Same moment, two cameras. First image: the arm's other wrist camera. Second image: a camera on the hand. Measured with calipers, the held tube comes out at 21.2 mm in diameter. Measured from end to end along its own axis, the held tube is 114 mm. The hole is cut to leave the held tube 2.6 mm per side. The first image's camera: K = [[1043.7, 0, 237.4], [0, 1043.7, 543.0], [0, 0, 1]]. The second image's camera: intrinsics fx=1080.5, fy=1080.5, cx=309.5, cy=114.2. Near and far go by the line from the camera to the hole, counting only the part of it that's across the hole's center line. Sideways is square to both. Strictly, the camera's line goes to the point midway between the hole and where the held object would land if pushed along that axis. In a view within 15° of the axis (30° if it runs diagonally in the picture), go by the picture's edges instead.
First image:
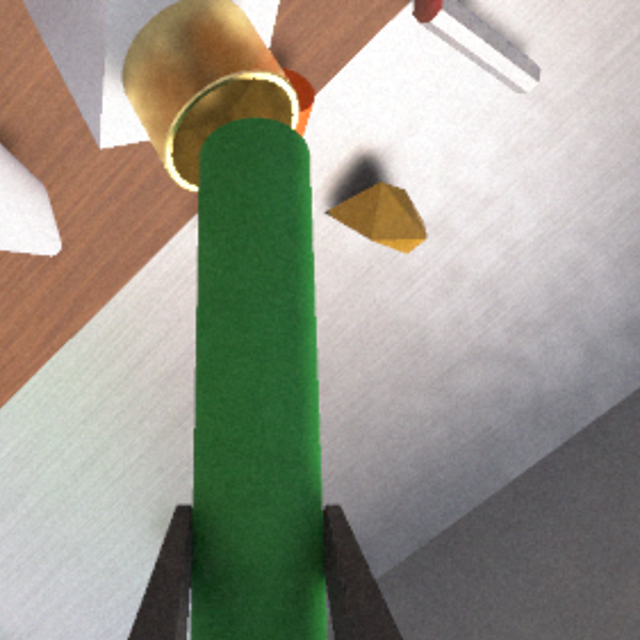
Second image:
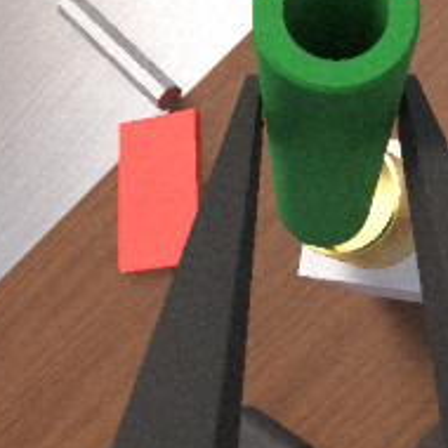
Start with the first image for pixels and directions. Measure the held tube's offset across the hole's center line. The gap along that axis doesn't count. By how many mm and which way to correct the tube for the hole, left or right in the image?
1 mm left
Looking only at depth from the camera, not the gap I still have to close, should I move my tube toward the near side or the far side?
Toward the far side.
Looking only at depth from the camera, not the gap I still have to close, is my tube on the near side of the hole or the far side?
It's on the near side.
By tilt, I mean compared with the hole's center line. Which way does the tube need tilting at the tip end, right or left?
Left
